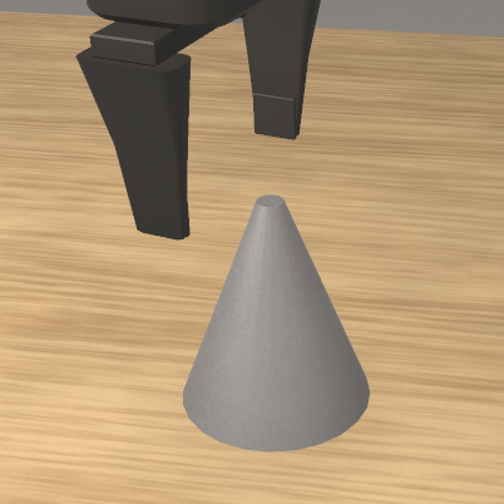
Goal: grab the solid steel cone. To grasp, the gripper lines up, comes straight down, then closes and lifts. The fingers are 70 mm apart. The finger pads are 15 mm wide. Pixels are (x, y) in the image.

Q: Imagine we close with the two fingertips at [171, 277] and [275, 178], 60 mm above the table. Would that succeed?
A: No
